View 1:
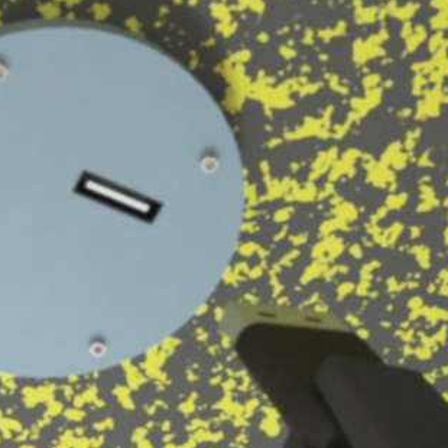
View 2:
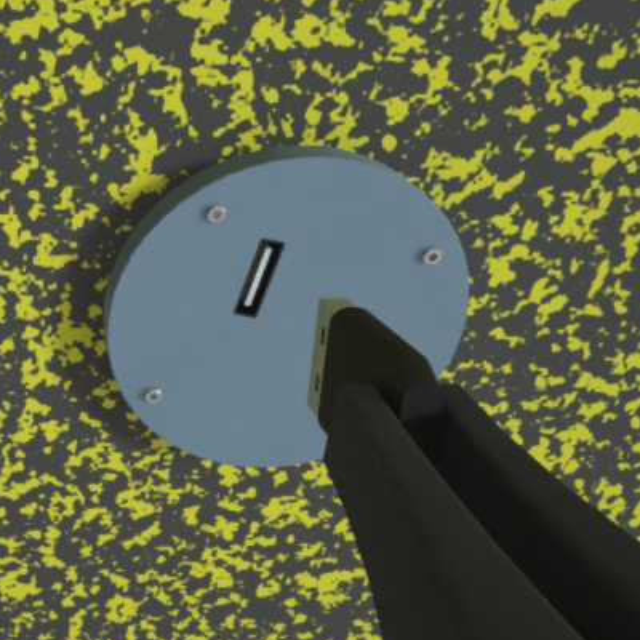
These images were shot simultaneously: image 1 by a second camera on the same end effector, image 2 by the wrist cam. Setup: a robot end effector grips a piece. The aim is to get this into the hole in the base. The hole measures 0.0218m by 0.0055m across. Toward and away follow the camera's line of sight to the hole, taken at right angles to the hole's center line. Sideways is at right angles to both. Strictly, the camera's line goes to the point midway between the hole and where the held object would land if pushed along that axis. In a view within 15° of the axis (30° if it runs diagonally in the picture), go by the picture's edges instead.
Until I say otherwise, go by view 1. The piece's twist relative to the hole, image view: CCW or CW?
CCW
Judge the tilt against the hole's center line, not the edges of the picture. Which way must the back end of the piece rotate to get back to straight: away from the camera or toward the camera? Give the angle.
Toward the camera, 7°
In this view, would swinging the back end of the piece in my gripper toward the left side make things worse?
No
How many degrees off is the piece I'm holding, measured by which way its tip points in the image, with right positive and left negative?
-6°
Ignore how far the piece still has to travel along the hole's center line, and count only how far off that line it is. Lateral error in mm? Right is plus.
16.9 mm
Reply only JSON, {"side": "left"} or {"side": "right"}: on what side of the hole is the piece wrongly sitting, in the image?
{"side": "right"}
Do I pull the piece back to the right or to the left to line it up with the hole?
left
